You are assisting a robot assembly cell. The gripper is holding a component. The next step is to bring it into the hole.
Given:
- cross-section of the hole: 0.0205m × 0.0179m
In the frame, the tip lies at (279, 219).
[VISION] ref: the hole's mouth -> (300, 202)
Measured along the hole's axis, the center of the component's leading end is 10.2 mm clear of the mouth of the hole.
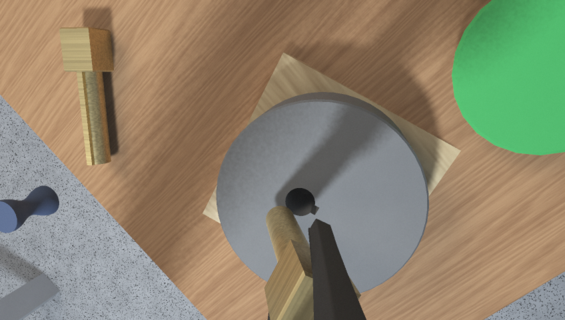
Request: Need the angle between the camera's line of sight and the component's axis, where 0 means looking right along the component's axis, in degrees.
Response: 21
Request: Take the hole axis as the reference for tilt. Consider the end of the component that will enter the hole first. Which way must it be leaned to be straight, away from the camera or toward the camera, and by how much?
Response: Toward the camera, 10°
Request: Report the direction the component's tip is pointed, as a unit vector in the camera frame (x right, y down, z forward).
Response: [-0.15, -0.18, 0.97]
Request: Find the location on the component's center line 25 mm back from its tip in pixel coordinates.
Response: (286, 235)
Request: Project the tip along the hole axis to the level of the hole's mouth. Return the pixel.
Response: (282, 212)
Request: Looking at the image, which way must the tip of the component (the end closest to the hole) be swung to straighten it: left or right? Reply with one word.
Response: right
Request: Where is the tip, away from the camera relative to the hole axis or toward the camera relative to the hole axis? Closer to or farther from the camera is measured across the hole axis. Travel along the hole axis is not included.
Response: away
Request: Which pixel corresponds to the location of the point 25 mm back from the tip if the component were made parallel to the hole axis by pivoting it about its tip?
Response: (272, 239)
